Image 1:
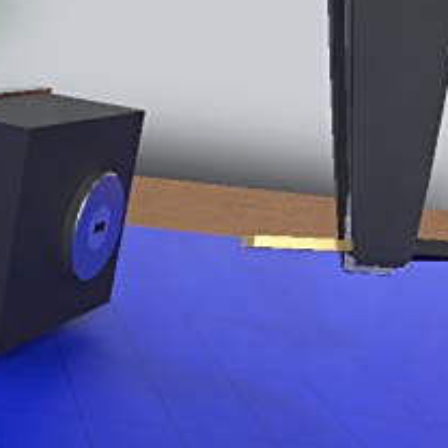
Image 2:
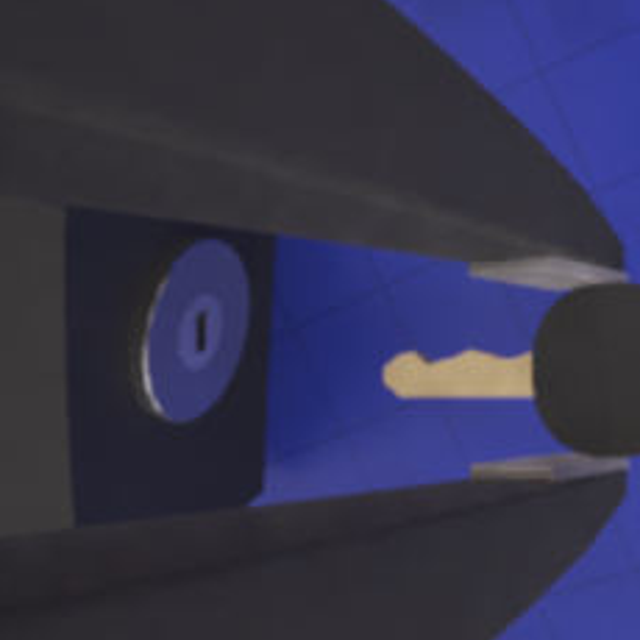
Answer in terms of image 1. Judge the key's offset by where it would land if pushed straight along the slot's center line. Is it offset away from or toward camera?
Away
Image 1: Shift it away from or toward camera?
Toward
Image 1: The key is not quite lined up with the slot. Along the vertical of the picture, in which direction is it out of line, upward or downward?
Upward
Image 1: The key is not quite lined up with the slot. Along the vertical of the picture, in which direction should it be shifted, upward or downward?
Downward
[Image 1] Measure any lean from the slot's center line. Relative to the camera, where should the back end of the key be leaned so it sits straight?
Toward the camera
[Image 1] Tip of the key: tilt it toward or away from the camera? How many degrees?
Away, 15°
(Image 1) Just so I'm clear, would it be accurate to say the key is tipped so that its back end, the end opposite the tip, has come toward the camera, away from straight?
No
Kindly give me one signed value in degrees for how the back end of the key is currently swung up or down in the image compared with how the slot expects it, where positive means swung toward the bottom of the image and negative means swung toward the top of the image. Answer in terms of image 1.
-12°
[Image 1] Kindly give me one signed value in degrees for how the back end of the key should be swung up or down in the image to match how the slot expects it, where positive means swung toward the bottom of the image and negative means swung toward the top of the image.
+12°
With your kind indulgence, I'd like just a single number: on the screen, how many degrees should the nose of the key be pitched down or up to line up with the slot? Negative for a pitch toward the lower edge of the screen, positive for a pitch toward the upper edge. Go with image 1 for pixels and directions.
+12°
